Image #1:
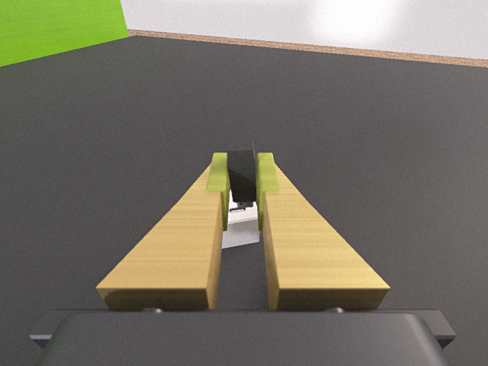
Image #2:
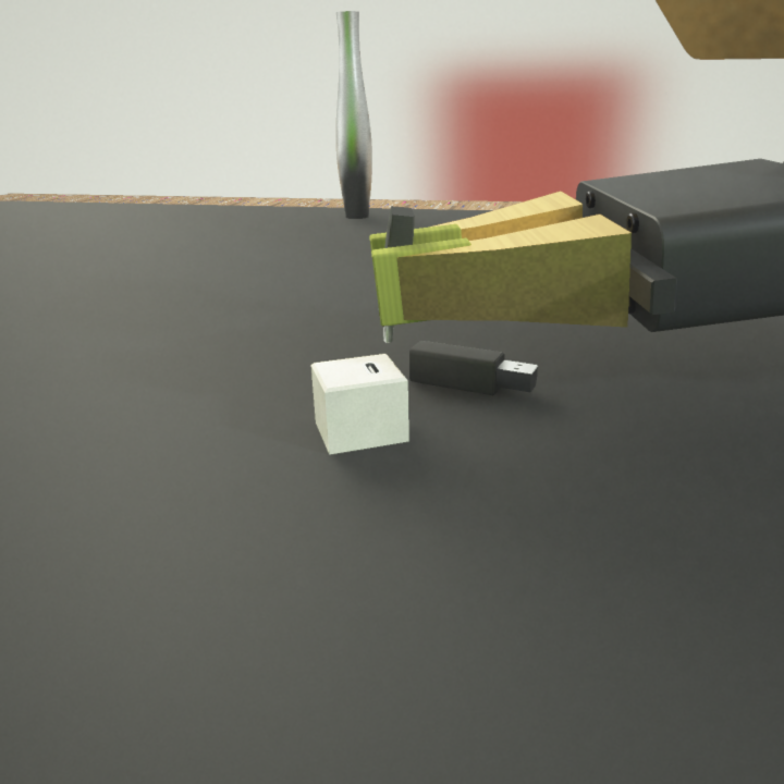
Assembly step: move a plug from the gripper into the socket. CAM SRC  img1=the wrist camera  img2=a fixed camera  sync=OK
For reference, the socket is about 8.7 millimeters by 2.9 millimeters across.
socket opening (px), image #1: [237, 209]
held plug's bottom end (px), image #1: [245, 205]
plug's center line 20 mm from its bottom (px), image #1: [242, 177]
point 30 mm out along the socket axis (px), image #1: [237, 163]
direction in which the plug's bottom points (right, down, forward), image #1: [0.06, 0.68, 0.73]
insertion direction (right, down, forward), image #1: [-0.02, 0.77, 0.64]
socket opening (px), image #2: [372, 368]
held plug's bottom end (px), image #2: [387, 337]
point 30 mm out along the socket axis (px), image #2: [367, 268]
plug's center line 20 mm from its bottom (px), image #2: [395, 273]
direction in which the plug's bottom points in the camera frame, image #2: [-0.11, 0.87, 0.48]
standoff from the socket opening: 8.1 mm
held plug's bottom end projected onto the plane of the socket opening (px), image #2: [388, 362]
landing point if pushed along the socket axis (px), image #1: [244, 217]
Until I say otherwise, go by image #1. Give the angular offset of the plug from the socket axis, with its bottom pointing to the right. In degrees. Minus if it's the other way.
5
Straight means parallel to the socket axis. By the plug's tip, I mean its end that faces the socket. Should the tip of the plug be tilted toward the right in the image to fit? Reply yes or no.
no
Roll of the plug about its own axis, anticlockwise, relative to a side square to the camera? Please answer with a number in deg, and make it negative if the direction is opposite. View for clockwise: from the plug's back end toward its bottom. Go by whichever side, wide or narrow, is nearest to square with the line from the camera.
-4
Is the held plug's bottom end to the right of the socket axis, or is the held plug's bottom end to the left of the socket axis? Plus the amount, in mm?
3.9 mm right
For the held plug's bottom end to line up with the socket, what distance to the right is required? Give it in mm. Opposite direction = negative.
-3.9
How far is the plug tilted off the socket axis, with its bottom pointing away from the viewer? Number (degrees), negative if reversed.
8
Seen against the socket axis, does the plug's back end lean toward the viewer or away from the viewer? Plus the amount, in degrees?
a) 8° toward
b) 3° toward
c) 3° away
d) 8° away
a
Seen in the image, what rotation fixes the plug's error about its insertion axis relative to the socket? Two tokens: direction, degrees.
anticlockwise 13
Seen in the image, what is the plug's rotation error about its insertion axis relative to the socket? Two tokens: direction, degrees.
clockwise 13
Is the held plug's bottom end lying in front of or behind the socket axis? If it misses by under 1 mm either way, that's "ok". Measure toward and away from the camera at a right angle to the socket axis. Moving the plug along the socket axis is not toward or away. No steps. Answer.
in front
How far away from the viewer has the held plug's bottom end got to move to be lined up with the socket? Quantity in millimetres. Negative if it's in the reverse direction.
5.0
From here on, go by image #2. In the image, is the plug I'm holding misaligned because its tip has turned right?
No
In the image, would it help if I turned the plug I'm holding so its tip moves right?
Yes
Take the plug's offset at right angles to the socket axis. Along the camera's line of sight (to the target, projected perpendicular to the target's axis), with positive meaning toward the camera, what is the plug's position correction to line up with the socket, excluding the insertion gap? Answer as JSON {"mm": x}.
{"mm": 4.0}
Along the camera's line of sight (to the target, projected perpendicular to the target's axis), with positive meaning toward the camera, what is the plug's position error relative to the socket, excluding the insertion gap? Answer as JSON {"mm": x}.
{"mm": -4.0}
